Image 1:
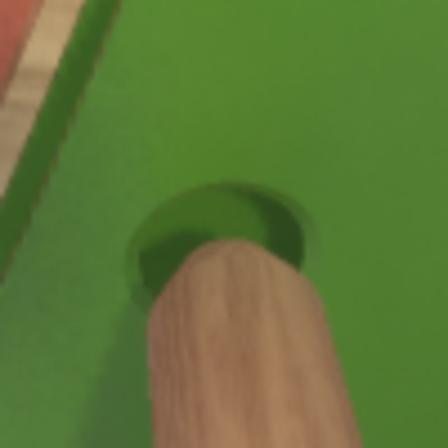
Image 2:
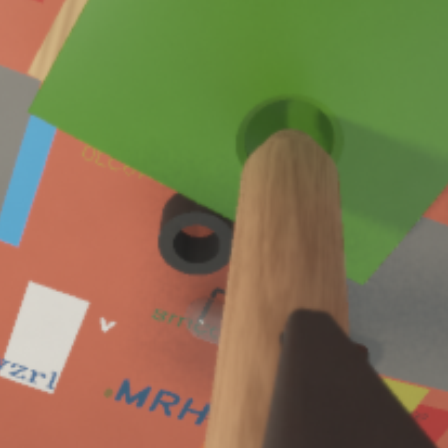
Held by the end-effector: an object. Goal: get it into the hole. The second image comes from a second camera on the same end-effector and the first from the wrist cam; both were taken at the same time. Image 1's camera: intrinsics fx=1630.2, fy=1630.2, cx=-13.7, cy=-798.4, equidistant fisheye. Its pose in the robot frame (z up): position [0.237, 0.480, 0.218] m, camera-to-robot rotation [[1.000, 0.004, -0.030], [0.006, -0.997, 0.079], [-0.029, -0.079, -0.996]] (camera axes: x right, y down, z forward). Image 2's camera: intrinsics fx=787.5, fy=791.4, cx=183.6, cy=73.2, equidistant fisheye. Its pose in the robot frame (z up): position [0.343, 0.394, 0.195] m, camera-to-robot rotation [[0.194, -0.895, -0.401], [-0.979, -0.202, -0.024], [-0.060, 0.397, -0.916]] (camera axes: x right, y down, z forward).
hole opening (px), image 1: (223, 262)
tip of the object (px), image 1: (227, 279)
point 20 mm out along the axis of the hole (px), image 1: (241, 350)
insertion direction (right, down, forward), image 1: [0.03, 0.08, 1.00]
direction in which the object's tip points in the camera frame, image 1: [0.05, 0.14, 0.99]
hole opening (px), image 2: (289, 143)
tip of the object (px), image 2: (290, 152)
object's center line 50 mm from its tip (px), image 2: (286, 297)
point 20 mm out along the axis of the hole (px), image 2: (295, 190)
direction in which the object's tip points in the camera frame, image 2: [0.13, -0.40, 0.91]
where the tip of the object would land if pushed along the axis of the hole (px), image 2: (289, 143)
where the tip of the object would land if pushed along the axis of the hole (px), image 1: (223, 262)

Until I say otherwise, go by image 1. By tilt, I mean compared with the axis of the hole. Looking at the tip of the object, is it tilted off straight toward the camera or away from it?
Away

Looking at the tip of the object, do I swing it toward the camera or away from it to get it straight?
Toward

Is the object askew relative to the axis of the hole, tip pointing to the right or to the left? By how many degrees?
0°
